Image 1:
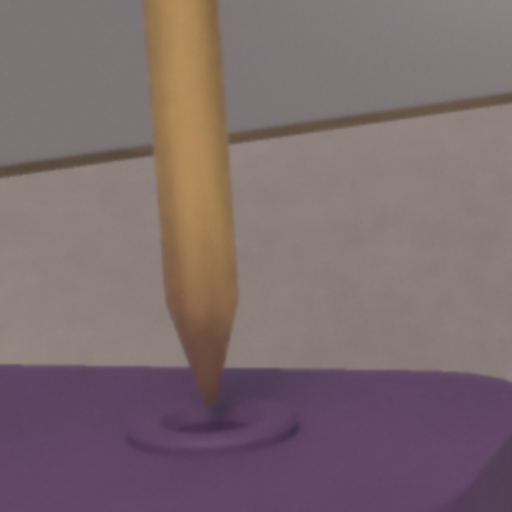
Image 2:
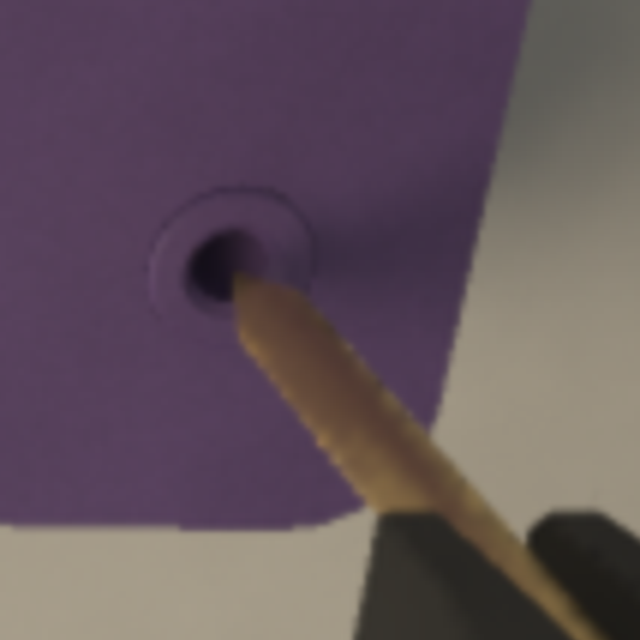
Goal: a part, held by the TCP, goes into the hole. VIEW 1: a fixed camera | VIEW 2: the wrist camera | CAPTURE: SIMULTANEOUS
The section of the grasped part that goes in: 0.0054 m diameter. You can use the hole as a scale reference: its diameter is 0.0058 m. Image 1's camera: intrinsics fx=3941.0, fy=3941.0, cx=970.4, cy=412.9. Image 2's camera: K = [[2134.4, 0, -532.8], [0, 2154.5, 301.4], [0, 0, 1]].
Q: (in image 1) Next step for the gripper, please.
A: It's lined up and straight, so guide it straight in.

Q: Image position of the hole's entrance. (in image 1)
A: (212, 418)

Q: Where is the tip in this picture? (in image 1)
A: (209, 404)

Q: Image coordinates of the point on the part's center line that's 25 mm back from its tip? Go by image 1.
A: (185, 72)

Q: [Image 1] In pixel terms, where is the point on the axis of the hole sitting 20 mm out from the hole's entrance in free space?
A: (192, 155)

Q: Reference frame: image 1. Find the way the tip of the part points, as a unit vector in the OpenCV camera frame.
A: [0.02, 0.96, 0.27]

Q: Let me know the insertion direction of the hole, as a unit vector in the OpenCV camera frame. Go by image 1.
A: [0.02, 0.96, 0.27]

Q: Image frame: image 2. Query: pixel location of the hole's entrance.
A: (234, 271)

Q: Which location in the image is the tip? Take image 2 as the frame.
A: (237, 276)

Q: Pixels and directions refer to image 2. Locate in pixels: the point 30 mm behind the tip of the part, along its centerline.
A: (399, 471)

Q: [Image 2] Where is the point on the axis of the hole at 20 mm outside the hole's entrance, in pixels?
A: (334, 390)

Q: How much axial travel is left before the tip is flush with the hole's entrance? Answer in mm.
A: 1 mm

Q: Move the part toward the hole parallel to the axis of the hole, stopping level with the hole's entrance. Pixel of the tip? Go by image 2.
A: (232, 270)

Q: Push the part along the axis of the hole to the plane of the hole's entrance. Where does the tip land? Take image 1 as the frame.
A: (211, 419)

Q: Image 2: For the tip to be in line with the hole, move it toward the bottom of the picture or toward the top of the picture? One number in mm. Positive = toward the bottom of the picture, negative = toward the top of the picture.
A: 0
